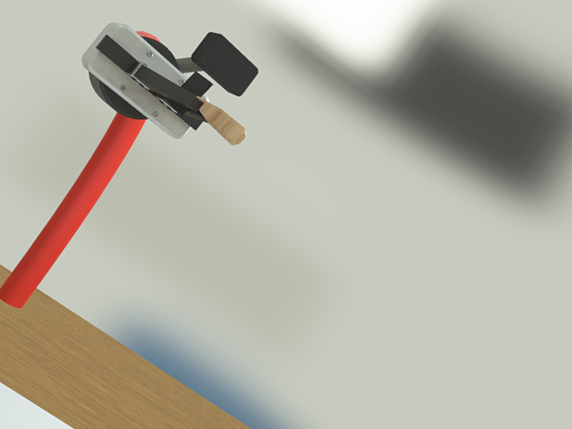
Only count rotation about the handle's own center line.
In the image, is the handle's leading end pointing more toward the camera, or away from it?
Toward
